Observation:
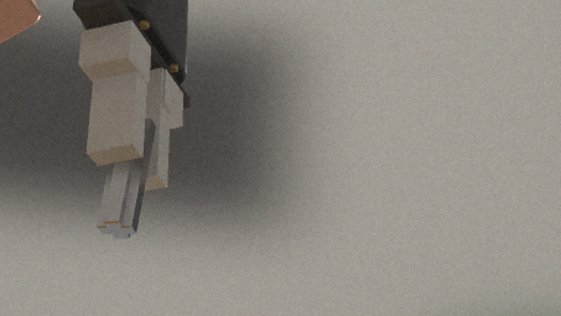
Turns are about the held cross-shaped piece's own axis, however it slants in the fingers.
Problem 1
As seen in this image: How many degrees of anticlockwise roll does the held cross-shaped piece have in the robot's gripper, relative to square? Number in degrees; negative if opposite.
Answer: -7
